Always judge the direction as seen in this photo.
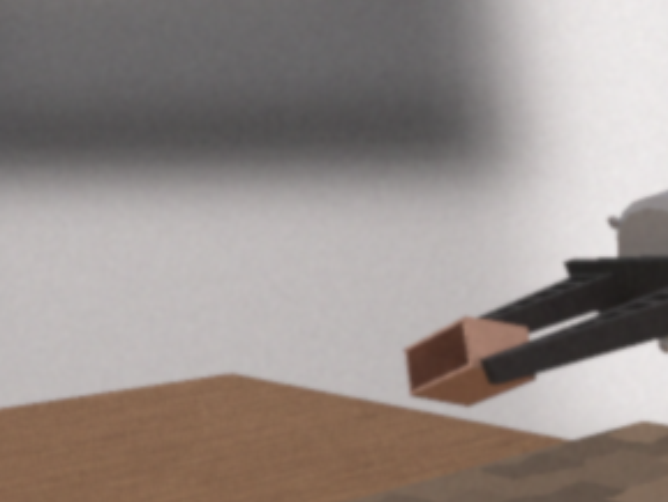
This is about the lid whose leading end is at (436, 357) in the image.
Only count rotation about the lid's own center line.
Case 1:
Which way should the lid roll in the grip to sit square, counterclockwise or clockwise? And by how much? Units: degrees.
19 degrees clockwise
